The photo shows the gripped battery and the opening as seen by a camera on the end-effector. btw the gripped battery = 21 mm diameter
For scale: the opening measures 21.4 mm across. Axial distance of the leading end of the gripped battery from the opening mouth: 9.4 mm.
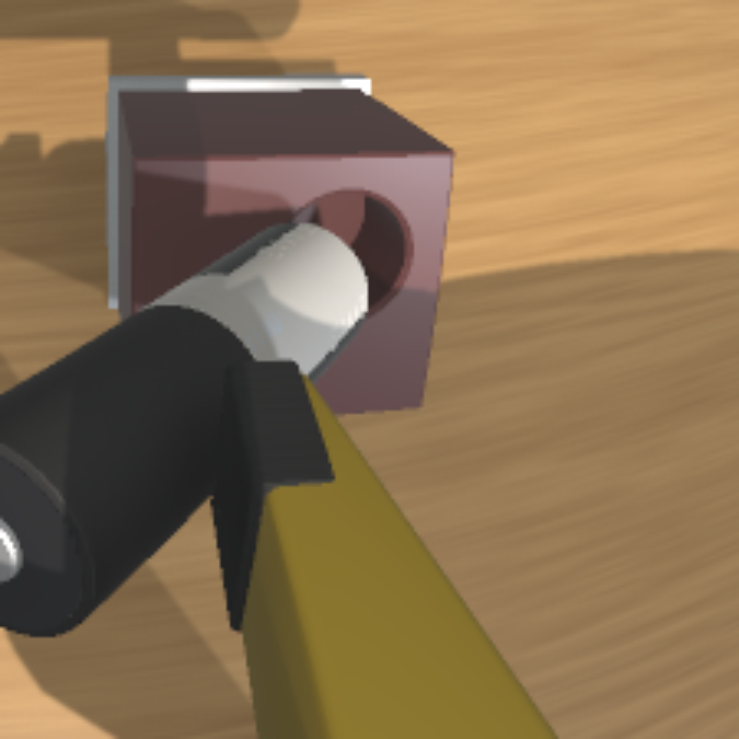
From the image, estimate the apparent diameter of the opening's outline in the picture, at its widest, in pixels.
136 px

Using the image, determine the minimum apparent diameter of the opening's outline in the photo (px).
118 px

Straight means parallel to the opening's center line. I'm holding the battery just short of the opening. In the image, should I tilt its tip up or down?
Up

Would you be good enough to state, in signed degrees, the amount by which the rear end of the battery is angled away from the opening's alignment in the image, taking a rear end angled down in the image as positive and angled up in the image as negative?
-2°

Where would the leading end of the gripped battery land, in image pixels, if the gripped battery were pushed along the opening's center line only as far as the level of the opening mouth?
(287, 266)

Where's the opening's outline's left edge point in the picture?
(278, 262)

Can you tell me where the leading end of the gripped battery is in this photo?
(301, 290)

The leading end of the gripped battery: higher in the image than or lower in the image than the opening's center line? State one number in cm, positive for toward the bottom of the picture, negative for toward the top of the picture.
+0.08

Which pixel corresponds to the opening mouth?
(344, 259)

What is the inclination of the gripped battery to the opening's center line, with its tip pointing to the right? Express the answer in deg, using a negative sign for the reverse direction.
+35

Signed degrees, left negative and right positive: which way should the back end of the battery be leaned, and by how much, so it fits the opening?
+35°

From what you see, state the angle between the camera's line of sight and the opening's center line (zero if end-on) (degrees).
27°
